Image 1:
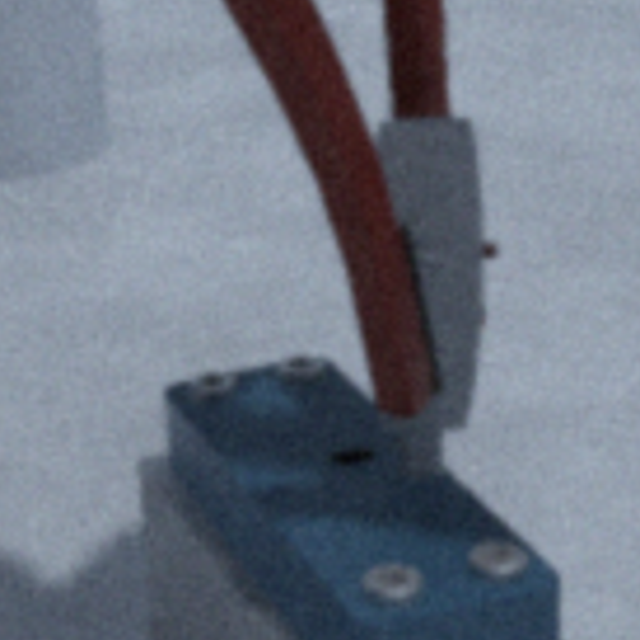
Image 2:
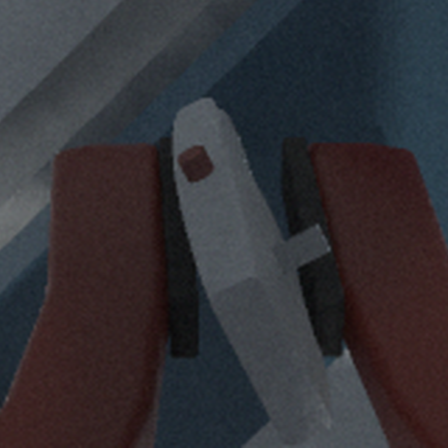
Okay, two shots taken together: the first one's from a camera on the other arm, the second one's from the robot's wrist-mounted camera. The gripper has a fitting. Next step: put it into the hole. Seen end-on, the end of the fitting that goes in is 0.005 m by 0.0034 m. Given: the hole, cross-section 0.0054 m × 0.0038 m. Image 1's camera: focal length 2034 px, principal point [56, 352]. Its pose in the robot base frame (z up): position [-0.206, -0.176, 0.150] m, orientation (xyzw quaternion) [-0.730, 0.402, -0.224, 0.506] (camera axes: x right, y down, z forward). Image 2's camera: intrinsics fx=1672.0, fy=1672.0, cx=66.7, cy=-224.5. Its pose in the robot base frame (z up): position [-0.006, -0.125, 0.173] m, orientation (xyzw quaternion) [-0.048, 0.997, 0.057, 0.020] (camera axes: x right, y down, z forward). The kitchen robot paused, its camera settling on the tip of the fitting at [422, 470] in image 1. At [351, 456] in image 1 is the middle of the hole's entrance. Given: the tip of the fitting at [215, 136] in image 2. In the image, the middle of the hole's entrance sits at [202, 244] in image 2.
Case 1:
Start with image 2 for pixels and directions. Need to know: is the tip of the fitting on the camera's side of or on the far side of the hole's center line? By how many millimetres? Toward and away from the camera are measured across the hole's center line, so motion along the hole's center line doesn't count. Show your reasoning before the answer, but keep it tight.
Image 2: leading end at [215, 136], hole at [202, 244]
Image 1: leading end at [422, 470], hole at [351, 456]
Let g be the gap along the axis, d the offset away from image 2's camera, and s the offset to the right in image 2
s ≈ 2.0 mm
In image 2 it looks -8.2 mm out along the axis: 0.38 g + 0.93 d - 0.02 s = -8.2
In image 1 it looks -1.7 mm out along the axis: 0.9 g + 0.13 d - 0.42 s = -1.7
Solving: g = 0.3 mm, d = -8.9 mm
=> 8.9 mm to the camera's side

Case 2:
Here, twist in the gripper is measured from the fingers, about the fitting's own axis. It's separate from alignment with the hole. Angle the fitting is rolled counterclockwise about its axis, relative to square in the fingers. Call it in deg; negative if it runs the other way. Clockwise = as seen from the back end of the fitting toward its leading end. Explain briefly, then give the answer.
Across its leading end, its midline runs from [196, 145] to [235, 126]
Square in the fingers, that would run from [194, 136] to [237, 136]
So it's rolled about 27° counterclockwise
=> 27

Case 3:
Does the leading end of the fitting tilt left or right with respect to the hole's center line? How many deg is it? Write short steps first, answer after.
Leading end at [215, 136]
30 mm back along its center line: [251, 280]
If it were straight, that would be at [236, 294]
The difference has a component of 16.3 px right
At about 16.28 px/mm, that's 16.3 / 16.28 = 1.0 mm
Its back end leans asin(1.0 / 30) = 2° that way, so its leading end points left
=> 2 degrees left

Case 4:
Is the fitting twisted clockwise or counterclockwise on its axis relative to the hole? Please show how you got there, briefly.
Across its leading end, its midline runs from [196, 145] to [235, 126]
Matched to the hole, that would run from [200, 150] to [231, 121]
So it's rolled about 18° clockwise
=> Clockwise

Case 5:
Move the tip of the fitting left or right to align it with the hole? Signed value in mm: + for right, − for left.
-2.0

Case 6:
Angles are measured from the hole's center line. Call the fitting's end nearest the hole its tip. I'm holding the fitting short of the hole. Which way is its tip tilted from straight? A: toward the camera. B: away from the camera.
B
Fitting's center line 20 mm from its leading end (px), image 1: [423, 311]
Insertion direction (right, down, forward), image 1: [0.08, 0.92, 0.39]
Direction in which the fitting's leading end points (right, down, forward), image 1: [0.07, 0.90, 0.43]
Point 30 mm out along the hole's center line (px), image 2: [219, 431]
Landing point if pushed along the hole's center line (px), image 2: [215, 135]
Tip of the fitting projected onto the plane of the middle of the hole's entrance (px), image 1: [422, 472]

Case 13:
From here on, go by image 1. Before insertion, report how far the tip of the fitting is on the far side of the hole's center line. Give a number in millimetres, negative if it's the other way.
-4.3

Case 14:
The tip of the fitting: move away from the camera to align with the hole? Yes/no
Yes
